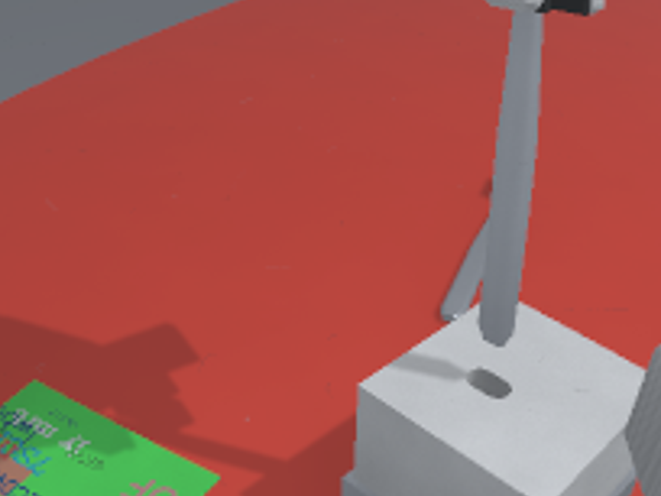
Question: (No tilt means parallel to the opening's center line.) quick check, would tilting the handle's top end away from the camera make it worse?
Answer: yes

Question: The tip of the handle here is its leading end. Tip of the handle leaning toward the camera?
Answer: Yes

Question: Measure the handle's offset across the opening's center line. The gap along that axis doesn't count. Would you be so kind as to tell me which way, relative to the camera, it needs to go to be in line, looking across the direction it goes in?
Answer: Toward the camera

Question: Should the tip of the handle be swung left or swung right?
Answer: It should be swung left.
